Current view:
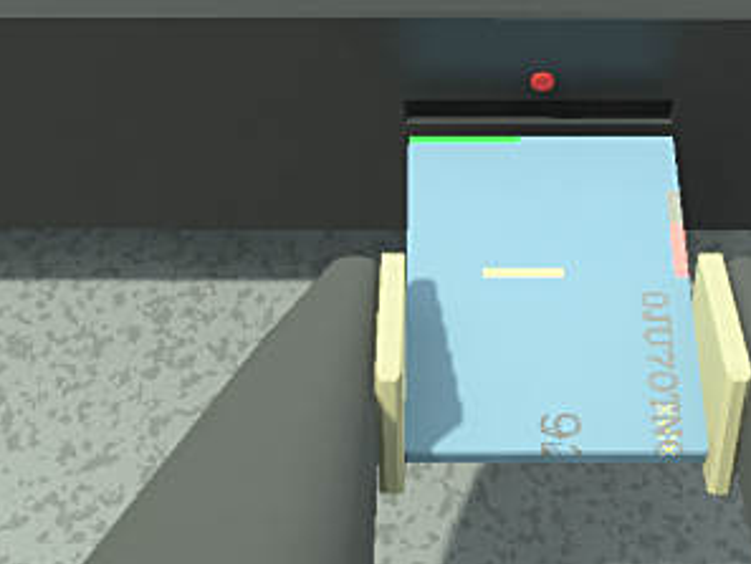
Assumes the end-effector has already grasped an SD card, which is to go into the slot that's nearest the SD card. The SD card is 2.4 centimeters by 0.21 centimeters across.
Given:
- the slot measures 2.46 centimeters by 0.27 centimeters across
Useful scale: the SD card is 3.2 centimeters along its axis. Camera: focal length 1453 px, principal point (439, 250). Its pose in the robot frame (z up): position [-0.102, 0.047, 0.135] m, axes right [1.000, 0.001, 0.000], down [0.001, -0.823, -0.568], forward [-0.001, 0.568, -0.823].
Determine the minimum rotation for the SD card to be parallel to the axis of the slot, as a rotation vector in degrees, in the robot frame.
[0, 0, 0]
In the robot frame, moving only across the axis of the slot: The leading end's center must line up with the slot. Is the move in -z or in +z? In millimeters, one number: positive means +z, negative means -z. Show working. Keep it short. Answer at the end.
Move right ≈ 0.1 mm, along [1.00, 0.00, 0.09]
Move away from the camera ≈ 0.1 mm, along [0.09, 0.00, -1.00]
z: 0.1 × 0.09 + 0.1 × -1.0 = -0.1 mm
=> -0.1
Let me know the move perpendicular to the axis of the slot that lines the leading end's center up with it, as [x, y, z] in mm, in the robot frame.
[0.1, 0.0, -0.1]
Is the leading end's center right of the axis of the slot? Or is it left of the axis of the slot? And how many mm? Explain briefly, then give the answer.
Leading end at (540, 142), slot at (539, 112)
Gap along the axis ≈ 3.7 mm
Pushed straight in, it lands at (538, 111)
Its miss has a component of 1.0 px left
Scale that way ≈ 10.75 px/mm
Offset = 1.0 / 10.75 = 0.1 mm
=> left, 0.1 mm
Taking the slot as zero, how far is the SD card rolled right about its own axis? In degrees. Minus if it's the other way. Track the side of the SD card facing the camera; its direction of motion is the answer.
0
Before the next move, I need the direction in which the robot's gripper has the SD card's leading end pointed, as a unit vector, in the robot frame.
[0.00, 1.00, 0.01]
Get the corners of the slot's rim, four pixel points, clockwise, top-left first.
(407, 102), (673, 102), (669, 121), (408, 121)
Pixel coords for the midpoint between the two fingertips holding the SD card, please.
(548, 311)
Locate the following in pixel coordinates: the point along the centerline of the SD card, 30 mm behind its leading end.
(554, 435)
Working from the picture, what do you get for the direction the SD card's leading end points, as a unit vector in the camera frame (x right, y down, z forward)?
[0.00, -0.83, 0.56]
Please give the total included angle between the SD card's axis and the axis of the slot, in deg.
0°
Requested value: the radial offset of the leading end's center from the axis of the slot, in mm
0.2 mm
